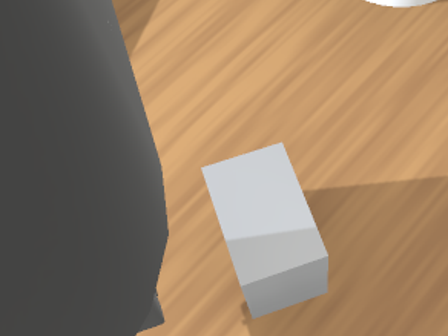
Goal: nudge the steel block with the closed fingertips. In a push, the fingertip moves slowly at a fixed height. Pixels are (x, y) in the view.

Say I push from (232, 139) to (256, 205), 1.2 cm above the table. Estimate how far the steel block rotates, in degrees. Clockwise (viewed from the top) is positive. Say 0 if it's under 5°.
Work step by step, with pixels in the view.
In the view, it goes mostly down.
The center of mass is at (267, 233). Projected to the push's height, it's at (268, 238).
The push's line passes through the center of mass.
Pushing down, through the center of mass, slides it with almost no turn.
Answer: 0
